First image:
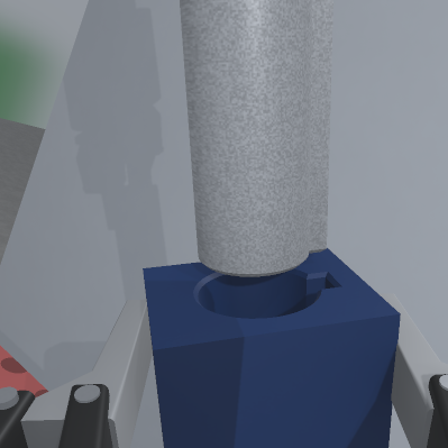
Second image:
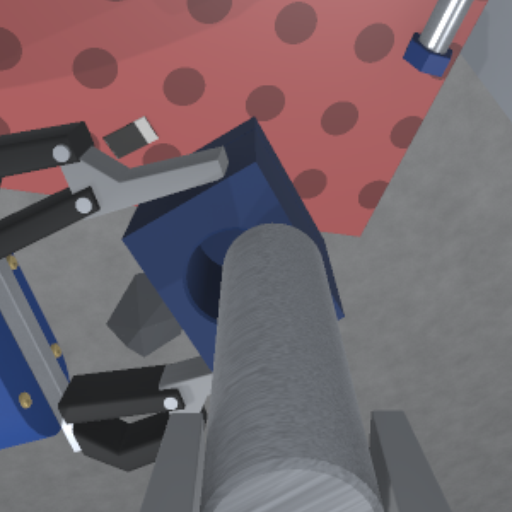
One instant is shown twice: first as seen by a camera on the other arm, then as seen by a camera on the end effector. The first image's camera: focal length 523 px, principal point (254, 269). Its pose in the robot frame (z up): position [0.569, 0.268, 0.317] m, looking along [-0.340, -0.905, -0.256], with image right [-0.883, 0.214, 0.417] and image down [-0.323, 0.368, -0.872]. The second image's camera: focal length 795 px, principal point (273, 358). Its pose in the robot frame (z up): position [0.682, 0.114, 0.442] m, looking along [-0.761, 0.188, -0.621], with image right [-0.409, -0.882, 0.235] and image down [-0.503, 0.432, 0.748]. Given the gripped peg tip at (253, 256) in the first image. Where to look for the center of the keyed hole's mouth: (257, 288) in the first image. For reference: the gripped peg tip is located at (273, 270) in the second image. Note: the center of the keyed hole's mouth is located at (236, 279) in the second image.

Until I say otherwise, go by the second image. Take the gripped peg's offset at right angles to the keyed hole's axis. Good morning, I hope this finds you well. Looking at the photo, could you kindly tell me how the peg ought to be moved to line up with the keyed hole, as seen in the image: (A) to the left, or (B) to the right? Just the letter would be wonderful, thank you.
A
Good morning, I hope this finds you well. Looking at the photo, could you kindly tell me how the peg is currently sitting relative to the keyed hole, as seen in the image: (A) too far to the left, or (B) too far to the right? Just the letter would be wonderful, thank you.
B
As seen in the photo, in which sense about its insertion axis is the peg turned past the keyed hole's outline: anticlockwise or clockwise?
anticlockwise
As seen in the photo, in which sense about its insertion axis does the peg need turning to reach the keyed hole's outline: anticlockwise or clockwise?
clockwise
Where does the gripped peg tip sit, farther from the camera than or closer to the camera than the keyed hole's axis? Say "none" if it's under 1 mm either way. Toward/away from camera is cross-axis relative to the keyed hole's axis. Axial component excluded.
closer
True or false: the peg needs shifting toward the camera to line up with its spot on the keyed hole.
False
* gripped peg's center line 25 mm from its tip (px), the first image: (250, 159)
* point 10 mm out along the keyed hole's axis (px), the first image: (256, 249)
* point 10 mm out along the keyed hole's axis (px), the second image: (235, 291)
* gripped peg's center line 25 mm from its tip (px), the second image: (275, 304)
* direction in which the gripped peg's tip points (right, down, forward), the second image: [-0.02, -0.44, 0.90]
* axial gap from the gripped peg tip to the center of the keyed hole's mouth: 3.9 mm
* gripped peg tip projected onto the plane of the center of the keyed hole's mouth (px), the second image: (272, 266)
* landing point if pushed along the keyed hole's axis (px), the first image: (254, 270)
